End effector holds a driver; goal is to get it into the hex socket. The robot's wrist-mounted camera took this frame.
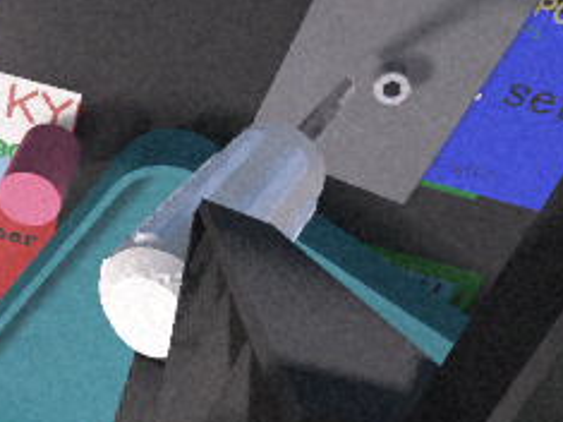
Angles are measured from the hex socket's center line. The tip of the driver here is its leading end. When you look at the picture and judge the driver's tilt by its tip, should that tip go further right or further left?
The tip should go further left.
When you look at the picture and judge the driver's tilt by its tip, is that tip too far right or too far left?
The tip is too far right.
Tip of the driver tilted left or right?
Right
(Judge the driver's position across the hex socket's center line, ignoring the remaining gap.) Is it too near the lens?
Yes
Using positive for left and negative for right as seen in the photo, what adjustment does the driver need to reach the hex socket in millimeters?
-10.5 mm
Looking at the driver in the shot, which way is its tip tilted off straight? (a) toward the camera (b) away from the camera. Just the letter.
b
